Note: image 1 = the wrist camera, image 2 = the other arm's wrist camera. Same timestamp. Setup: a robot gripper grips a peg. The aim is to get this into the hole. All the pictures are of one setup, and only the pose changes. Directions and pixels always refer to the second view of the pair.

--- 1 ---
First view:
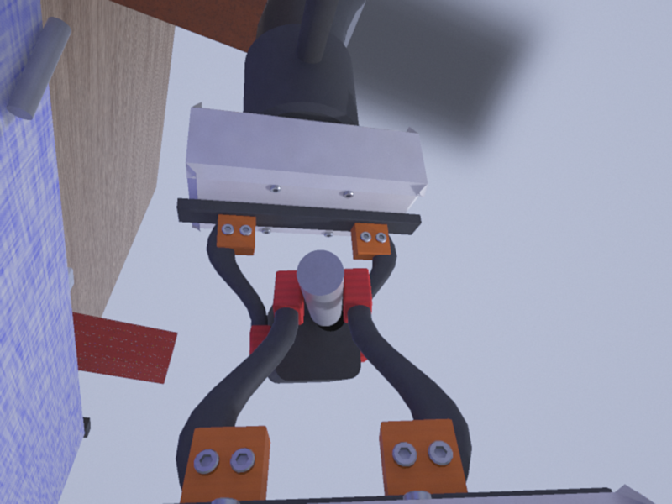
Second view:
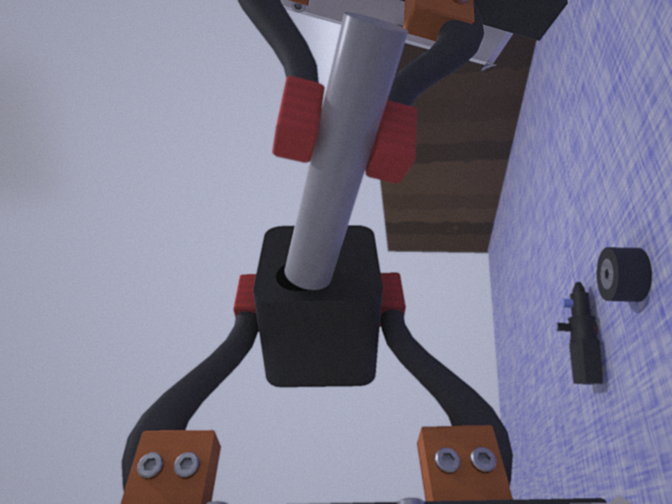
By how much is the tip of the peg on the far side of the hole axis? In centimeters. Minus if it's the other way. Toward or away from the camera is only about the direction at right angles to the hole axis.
-0.2
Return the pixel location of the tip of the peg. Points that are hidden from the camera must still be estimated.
(308, 273)
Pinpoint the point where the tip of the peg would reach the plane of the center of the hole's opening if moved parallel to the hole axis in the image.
(308, 278)
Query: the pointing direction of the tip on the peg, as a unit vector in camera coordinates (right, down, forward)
[-0.24, 0.80, 0.55]

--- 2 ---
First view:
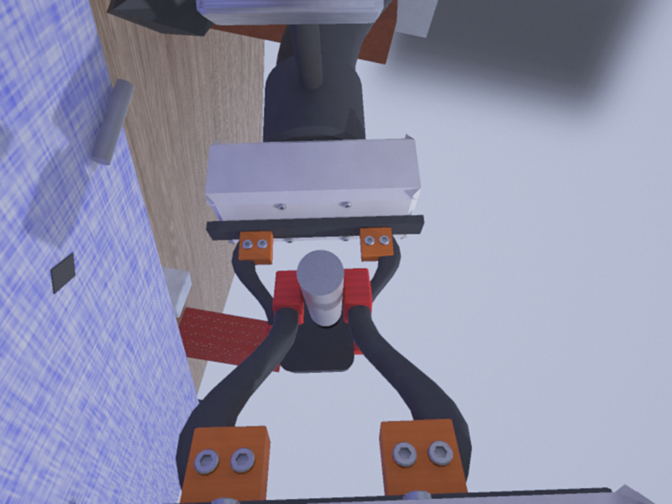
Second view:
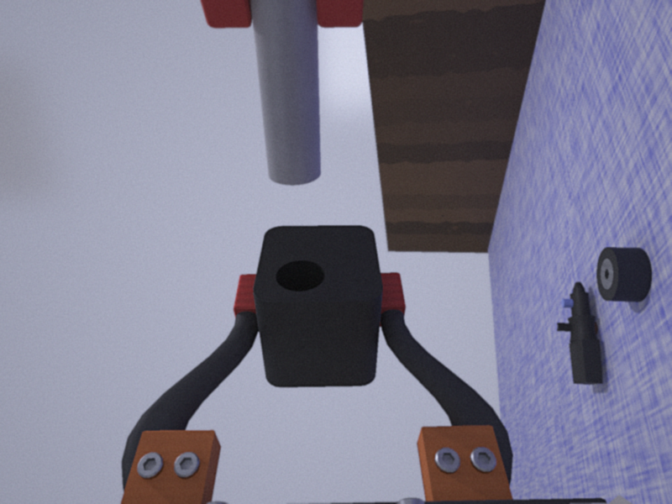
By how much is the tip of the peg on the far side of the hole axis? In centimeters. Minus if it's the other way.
0.3
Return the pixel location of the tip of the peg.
(294, 173)
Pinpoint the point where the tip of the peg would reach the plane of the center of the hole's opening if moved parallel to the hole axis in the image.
(300, 268)
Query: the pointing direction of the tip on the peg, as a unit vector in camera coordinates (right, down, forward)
[0.00, 0.81, 0.59]

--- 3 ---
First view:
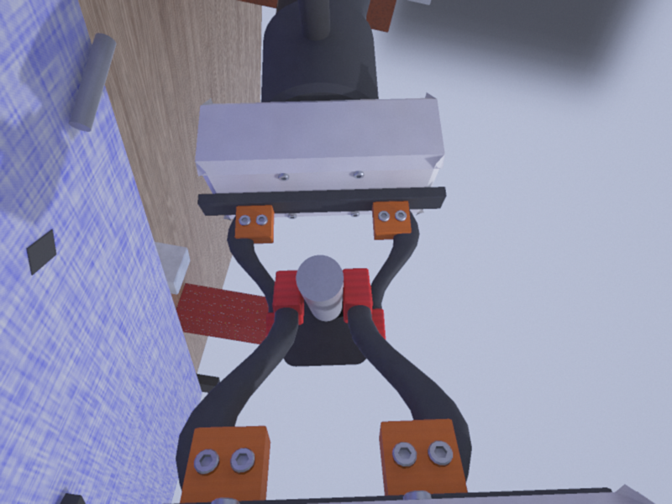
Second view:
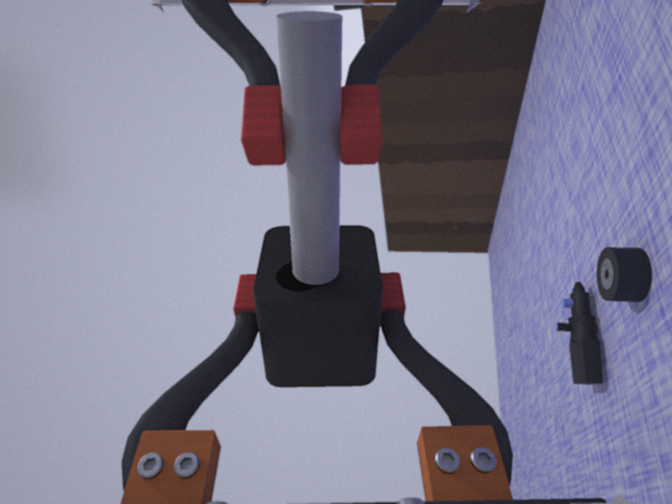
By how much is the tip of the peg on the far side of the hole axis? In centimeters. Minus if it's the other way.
0.1
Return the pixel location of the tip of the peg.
(315, 269)
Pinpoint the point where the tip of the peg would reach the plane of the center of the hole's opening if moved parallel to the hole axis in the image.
(315, 271)
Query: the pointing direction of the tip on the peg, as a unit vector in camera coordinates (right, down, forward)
[-0.01, 0.81, 0.59]
